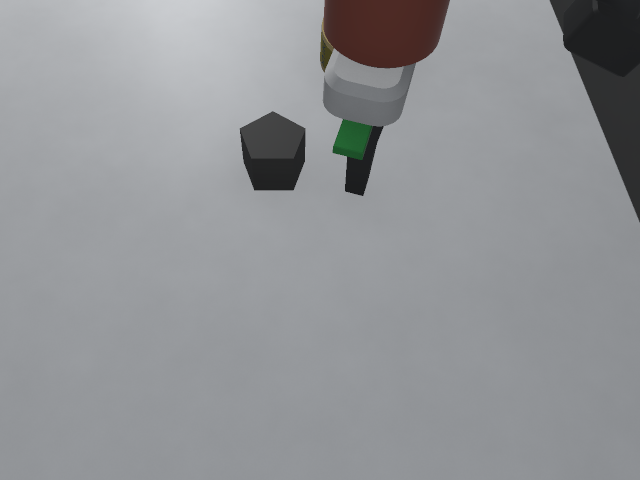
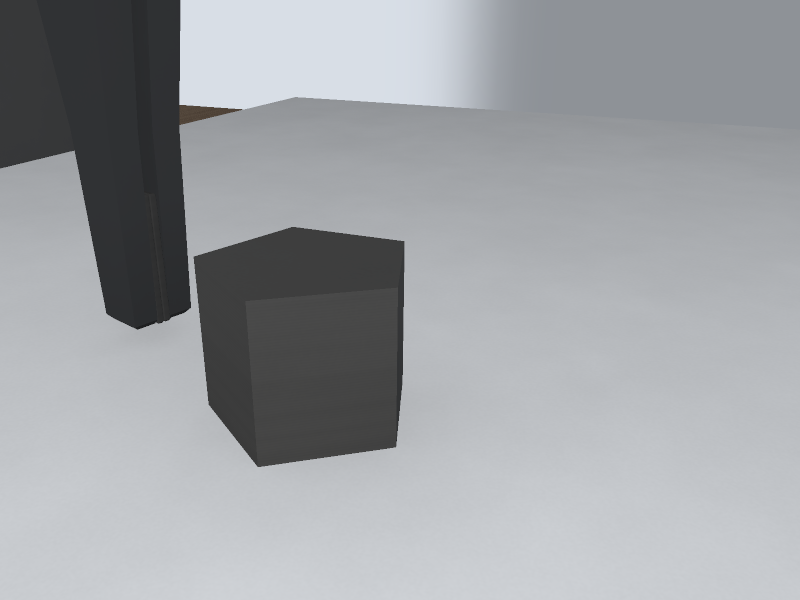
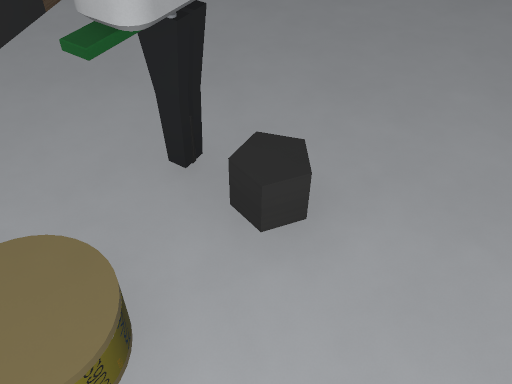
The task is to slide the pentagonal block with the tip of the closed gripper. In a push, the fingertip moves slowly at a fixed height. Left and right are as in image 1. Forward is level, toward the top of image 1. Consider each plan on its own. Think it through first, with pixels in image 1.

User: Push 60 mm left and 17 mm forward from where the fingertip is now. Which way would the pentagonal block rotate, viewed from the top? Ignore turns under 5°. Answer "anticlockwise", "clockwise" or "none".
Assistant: Center of mass: (273, 153)
Path: (356, 185) to (277, 166)
The line of the push goes through the center of mass.
That leaves almost no lever to turn it.
Answer: none

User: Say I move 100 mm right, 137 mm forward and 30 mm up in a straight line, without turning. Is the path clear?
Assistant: Path of the gripper's tip: (356, 185) to (472, 37)
Height above the table: 5 mm to 35 mm
Nothing is in the way.
Answer: Yes

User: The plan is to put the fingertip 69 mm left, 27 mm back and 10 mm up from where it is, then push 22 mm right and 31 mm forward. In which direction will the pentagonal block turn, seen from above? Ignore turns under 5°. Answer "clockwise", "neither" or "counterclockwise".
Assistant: Center of mass: (273, 153)
Path: (261, 205) to (293, 170)
Looking along the push, its line passes 20 mm right of the center of mass.
Pushing on the right turns it counterclockwise.
Answer: counterclockwise

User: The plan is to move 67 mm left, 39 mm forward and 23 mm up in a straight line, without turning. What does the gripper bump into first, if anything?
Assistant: Path of the gripper's tip: (356, 185) to (269, 123)
Height above the table: 5 mm to 28 mm
After 40 mm, a finger hits the pentagonal block at (301, 139).
Answer: The pentagonal block

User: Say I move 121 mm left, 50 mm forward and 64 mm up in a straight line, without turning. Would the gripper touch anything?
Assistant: Path of the gripper's tip: (356, 185) to (188, 67)
Height above the table: 5 mm to 69 mm
After 43 mm, a finger hits the pentagonal block at (299, 143).
Answer: Yes

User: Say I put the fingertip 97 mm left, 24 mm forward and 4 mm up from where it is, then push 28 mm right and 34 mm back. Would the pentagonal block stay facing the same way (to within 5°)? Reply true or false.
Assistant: Center of mass: (273, 153)
Path: (229, 154) to (264, 191)
Looking along the push, its line passes 22 mm right of the center of mass.
Pushing on the right turns it counterclockwise.
Answer: false

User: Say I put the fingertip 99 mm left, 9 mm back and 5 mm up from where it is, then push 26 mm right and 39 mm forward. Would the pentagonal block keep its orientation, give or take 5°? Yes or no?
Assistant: Center of mass: (273, 153)
Path: (222, 187) to (261, 148)
Looking along the push, its line passes 15 mm left of the center of mass.
Pushing on the left turns it clockwise.
Answer: No
